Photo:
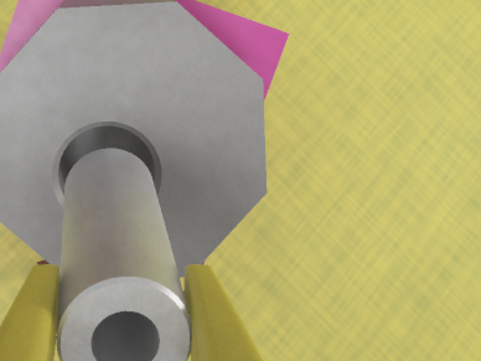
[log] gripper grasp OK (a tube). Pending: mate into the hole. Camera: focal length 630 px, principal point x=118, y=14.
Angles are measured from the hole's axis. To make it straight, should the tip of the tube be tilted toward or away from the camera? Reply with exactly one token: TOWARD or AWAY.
AWAY
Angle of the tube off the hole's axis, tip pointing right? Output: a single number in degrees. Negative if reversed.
-1.3
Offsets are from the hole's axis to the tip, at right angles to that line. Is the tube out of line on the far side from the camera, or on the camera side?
On the camera side, 1.2 mm.
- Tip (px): x=109, y=190
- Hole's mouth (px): x=106, y=175
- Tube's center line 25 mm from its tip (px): x=113, y=232
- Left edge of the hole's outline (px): x=58, y=178
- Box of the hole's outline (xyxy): [58, 127, 155, 222]
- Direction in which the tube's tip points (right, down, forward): [-0.06, -0.16, 0.98]
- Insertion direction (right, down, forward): [-0.04, -0.09, 1.00]
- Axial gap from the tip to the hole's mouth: 1.71 cm
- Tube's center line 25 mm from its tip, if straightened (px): x=111, y=225
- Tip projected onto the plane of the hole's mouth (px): x=108, y=171
